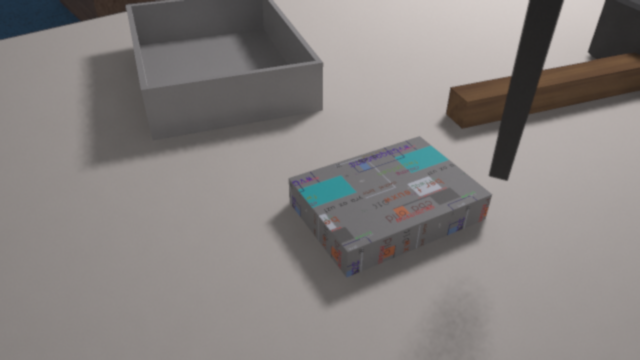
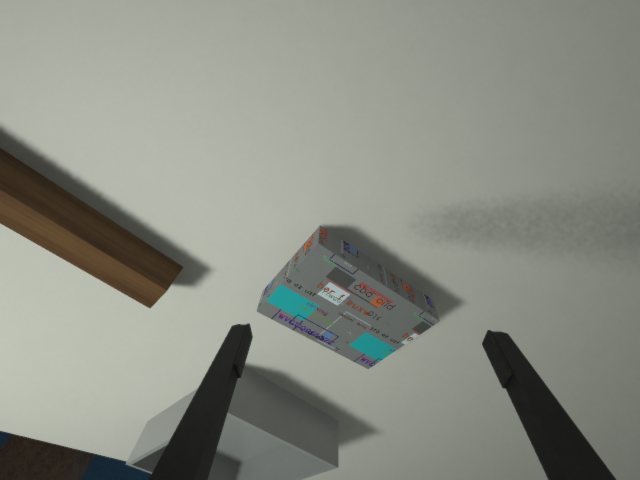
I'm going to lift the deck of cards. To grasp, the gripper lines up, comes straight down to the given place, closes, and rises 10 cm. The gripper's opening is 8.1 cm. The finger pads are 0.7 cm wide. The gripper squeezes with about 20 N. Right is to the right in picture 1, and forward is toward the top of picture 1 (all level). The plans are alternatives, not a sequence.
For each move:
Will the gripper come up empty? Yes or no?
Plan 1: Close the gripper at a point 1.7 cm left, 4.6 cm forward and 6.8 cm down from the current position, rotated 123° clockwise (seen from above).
No
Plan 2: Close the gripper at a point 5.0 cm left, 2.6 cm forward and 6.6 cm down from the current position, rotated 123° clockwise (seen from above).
No
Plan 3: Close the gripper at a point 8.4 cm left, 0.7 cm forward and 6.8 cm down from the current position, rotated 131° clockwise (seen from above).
No
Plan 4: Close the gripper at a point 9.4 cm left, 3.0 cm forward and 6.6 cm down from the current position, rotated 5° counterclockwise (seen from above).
Yes
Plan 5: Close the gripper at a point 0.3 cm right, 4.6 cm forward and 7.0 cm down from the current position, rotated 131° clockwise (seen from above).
Yes
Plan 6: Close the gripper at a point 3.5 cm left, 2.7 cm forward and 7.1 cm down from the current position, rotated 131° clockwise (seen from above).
No
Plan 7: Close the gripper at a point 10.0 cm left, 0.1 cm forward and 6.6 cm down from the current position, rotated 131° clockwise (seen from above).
Yes
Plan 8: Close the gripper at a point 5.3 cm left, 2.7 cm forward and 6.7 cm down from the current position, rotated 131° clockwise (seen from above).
No
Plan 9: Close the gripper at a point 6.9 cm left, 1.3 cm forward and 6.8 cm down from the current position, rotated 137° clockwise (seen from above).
No
